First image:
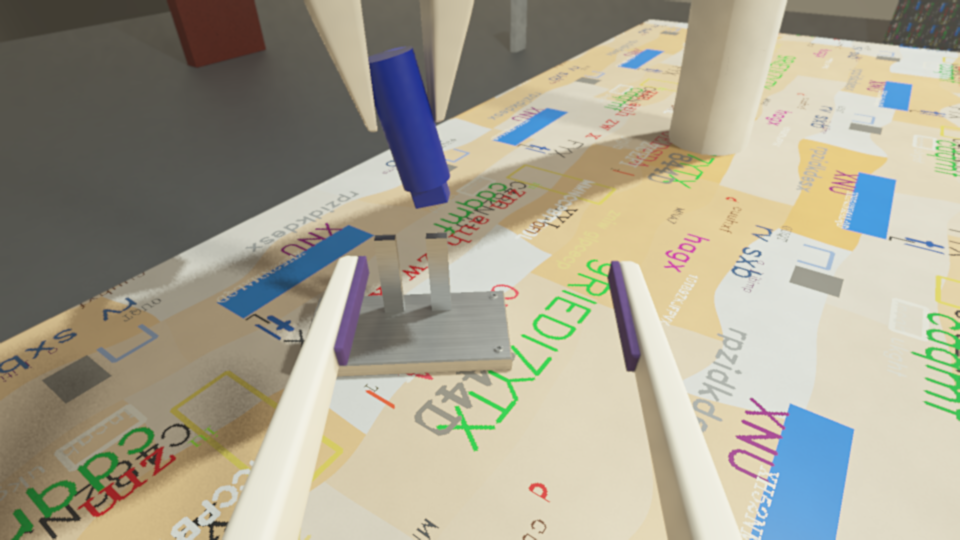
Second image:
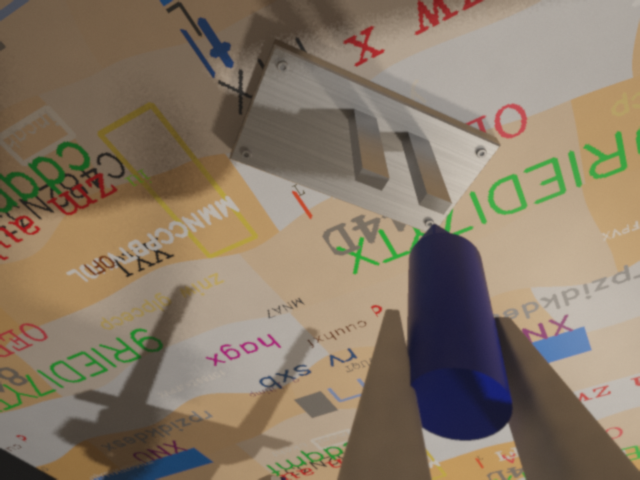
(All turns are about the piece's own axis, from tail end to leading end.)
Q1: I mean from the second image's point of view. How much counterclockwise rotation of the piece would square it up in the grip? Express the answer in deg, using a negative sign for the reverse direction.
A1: +25

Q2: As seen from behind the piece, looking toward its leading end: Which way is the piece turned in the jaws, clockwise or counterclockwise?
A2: Clockwise

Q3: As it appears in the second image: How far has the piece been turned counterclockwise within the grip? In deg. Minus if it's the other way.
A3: -25

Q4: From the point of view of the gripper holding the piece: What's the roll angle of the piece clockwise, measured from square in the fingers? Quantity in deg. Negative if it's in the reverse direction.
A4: +25
